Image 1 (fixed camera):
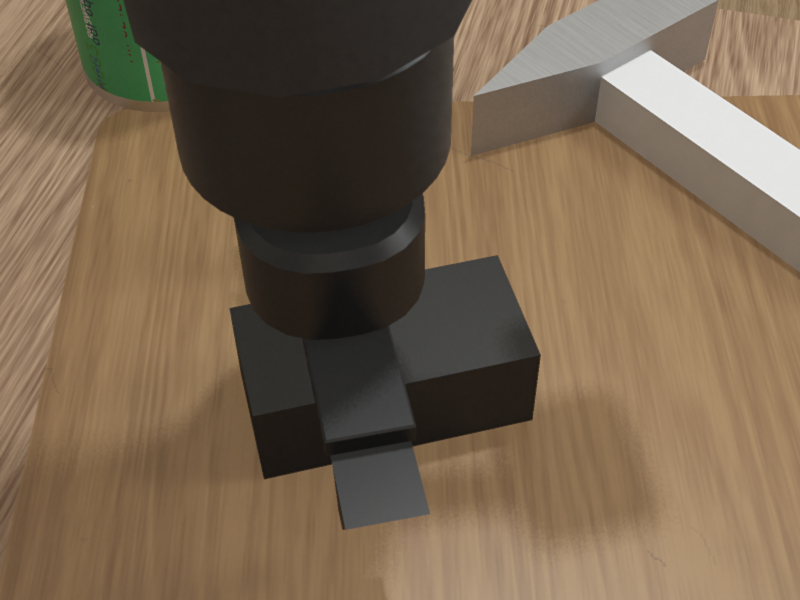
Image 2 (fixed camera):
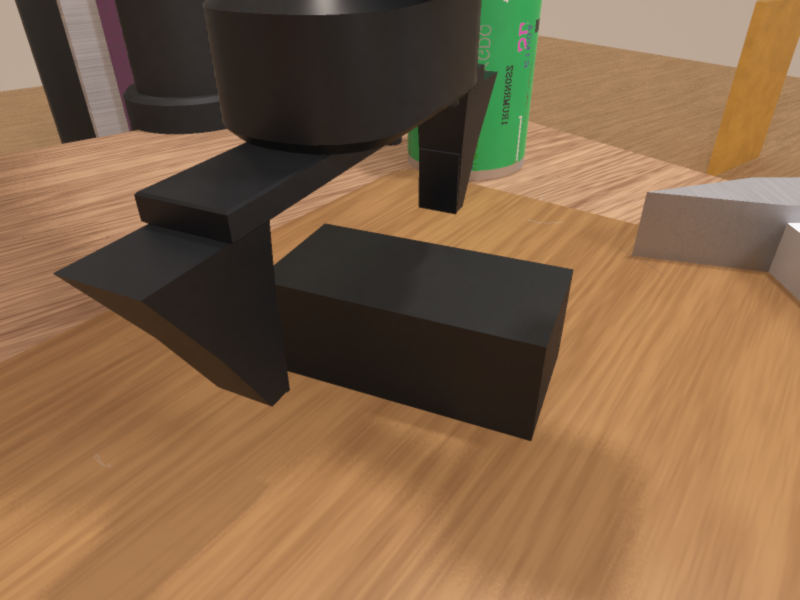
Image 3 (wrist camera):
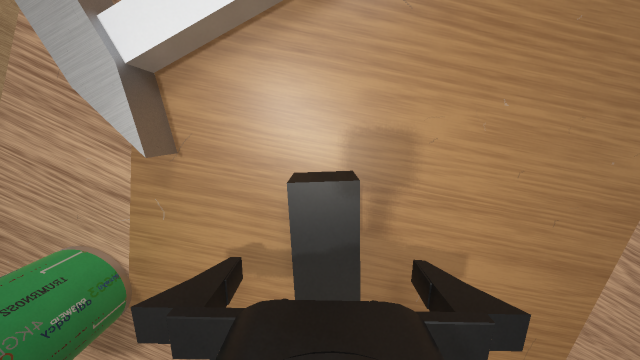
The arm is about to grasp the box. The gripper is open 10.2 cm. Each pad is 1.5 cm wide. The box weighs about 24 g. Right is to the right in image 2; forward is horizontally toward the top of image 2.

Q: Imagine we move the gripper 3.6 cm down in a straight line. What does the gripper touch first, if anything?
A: The table
